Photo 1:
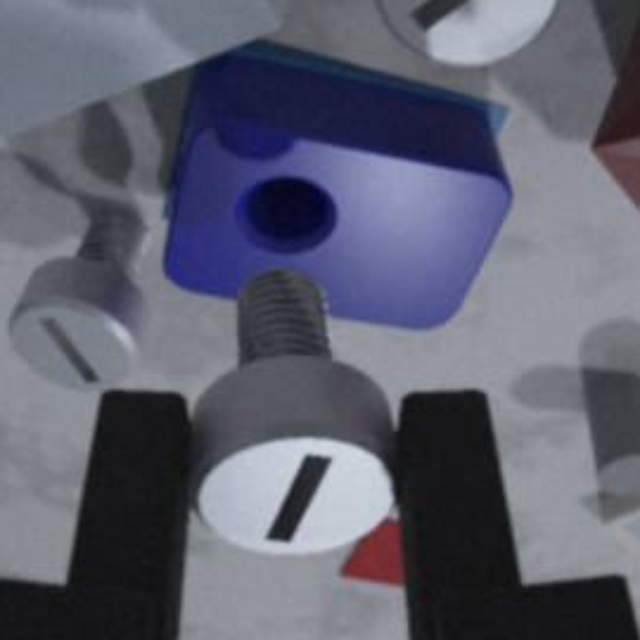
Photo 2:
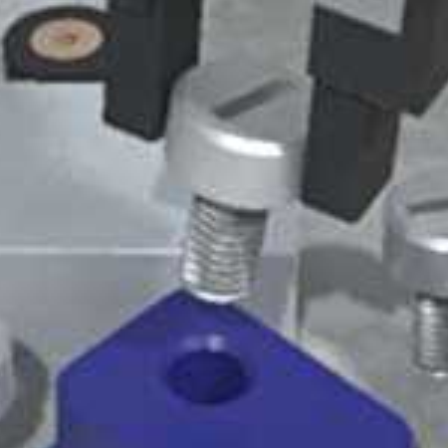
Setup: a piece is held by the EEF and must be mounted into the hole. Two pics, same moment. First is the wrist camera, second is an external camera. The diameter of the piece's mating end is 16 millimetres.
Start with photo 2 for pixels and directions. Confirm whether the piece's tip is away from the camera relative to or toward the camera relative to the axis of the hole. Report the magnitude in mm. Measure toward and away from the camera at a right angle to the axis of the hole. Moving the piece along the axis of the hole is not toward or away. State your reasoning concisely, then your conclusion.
Photo 2: tip at (215, 277), hole at (208, 370)
Photo 1: tip at (280, 299), hole at (286, 216)
Let g be the gap along the axis, d the offset away from photo 2's camera, and s the offset to the right in photo 2
s ≈ -0.1 mm
In photo 2 it looks 18.8 mm out along the axis: 0.7 g + 0.72 d = 18.8
In photo 1 it looks 15.0 mm out along the axis: 0.64 g - 0.69 d - 0.34 s = 15.0
Solving: g = 25.2 mm, d = 1.6 mm
Answer: 1.6 mm away

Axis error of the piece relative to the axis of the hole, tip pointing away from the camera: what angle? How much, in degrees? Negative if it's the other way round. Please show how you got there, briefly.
Tip at (215, 277)
30 mm back along its center line: (240, 161)
If it were straight, that would be at (224, 165)
The difference has a component of 6.1 px away from the camera
At about 3.35 px/mm, that's 6.1 / 3.35 = 1.8 mm
Its back end leans asin(1.8 / 30) = 3° that way, so its tip points toward the camera
Answer: -3
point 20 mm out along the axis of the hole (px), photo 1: (285, 285)
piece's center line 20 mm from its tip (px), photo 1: (287, 378)
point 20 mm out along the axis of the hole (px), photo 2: (213, 301)
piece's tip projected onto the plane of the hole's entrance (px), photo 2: (208, 364)
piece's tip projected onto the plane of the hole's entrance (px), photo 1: (282, 210)
